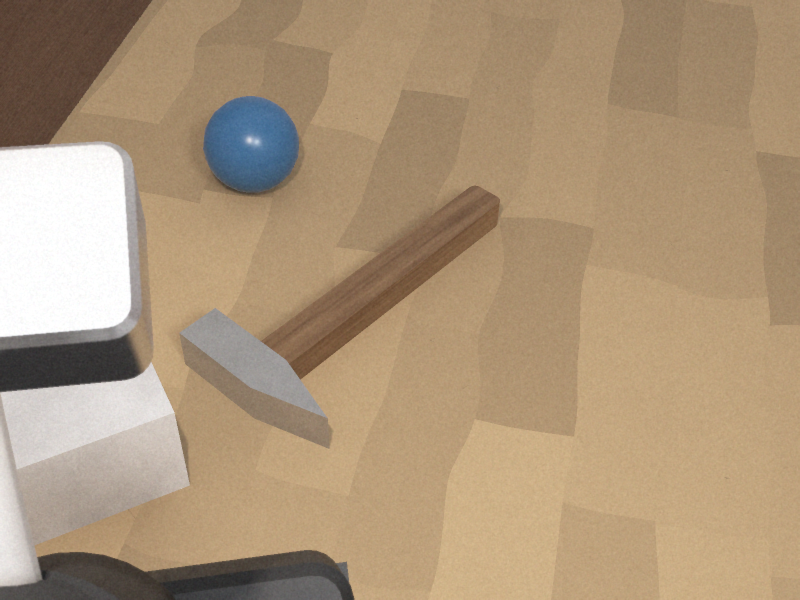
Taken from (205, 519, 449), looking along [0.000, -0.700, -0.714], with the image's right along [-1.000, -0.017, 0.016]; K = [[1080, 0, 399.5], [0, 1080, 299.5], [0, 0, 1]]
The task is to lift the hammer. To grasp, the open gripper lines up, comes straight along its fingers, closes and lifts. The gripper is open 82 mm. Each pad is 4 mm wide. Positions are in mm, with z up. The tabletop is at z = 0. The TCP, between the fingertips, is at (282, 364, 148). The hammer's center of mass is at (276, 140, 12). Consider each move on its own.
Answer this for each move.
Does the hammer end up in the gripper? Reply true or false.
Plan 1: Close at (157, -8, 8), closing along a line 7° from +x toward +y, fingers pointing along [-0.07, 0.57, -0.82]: false
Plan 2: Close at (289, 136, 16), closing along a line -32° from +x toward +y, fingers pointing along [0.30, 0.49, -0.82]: true
